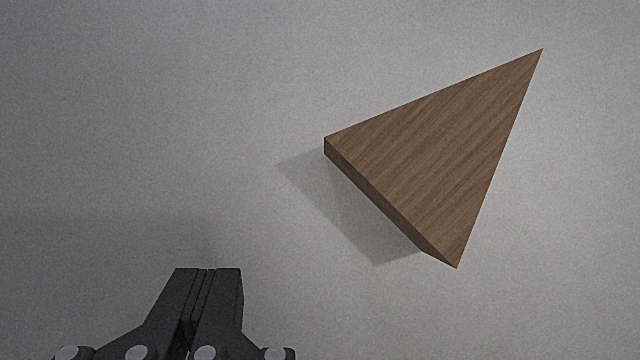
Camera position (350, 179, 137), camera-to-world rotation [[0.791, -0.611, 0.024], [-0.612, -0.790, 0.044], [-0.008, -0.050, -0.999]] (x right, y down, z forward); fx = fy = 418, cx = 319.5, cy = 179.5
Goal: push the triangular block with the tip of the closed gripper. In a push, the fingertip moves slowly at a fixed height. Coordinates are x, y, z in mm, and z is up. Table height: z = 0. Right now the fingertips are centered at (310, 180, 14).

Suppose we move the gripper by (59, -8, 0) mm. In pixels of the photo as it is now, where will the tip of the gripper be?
(386, 181)

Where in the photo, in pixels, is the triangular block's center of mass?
(423, 157)

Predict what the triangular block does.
It slides along with almost no turn.

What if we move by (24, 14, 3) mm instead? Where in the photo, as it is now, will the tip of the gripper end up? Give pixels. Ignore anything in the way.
(244, 195)

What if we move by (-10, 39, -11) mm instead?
(120, 200)

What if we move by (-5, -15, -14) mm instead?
(238, 322)

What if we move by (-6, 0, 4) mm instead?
(189, 300)

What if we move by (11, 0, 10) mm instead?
(233, 266)
